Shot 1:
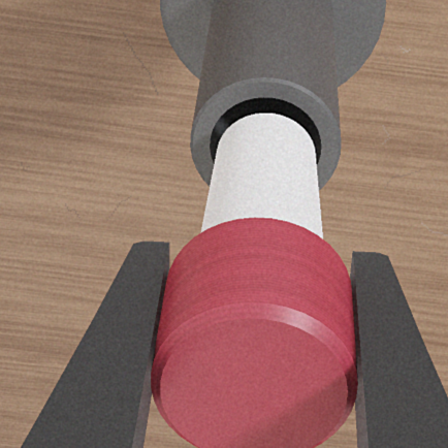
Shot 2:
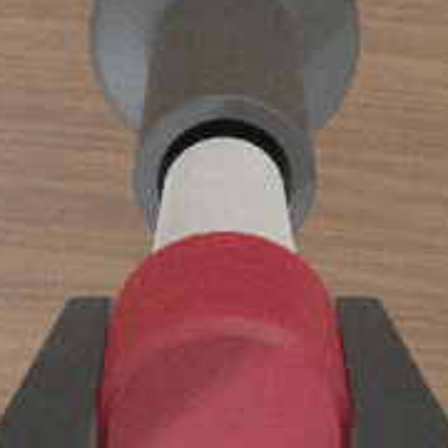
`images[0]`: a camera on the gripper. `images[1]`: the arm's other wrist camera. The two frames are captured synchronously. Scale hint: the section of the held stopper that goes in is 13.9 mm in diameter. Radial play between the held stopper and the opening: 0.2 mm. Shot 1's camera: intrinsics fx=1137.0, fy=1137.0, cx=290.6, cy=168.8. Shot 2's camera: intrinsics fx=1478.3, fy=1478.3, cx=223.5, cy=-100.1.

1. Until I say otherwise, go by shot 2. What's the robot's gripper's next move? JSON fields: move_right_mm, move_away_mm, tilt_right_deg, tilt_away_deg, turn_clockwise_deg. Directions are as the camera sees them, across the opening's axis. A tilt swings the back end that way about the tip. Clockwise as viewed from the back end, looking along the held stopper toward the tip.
{"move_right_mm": 0.1, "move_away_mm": -0.1, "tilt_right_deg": 0, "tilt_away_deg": 0, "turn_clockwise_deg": 0}
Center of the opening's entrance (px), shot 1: (265, 147)
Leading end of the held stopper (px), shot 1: (266, 157)
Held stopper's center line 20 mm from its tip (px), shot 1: (261, 246)
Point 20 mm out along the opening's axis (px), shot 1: (261, 234)
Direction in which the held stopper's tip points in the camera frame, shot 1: [0.01, -0.51, 0.86]
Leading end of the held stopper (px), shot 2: (223, 193)
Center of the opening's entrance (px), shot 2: (224, 182)
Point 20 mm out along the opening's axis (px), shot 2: (225, 271)
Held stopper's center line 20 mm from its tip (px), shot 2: (223, 286)
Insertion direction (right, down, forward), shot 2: [0.00, -0.23, 0.97]
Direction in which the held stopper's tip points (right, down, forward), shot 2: [0.00, -0.23, 0.97]
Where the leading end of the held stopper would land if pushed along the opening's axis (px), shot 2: (223, 183)
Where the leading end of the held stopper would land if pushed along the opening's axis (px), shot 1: (266, 146)
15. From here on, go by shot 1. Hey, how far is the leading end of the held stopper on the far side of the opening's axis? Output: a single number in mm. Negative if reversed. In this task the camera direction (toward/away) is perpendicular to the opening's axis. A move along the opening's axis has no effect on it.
0
